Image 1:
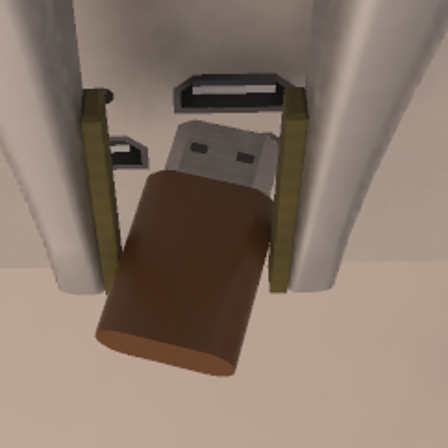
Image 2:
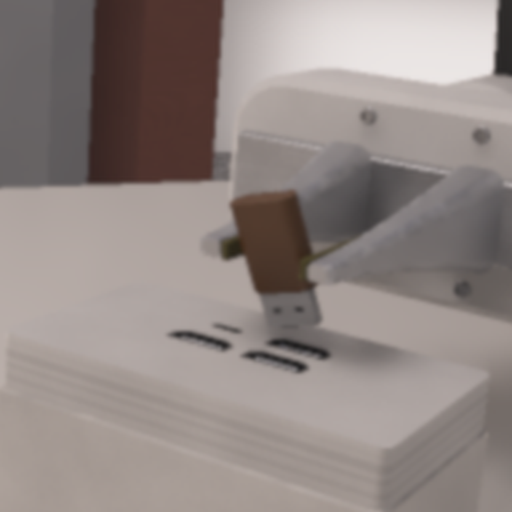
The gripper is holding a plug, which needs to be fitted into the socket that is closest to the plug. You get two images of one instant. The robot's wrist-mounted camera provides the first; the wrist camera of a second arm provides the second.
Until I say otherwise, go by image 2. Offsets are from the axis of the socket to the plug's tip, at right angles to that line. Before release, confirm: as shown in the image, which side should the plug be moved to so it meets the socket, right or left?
Right

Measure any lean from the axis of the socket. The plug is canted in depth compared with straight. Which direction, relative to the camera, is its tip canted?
Away from the camera

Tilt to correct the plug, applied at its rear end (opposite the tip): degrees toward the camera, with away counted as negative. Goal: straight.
-2°

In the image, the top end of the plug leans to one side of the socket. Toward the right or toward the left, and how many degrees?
Toward the left, 19°

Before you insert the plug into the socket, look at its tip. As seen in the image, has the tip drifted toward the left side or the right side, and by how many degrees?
The right side, 19 degrees

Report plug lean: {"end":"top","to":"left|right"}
{"end":"top","to":"left"}

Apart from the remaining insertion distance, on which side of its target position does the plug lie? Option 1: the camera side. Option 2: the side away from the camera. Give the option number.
1

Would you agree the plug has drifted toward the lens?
Yes
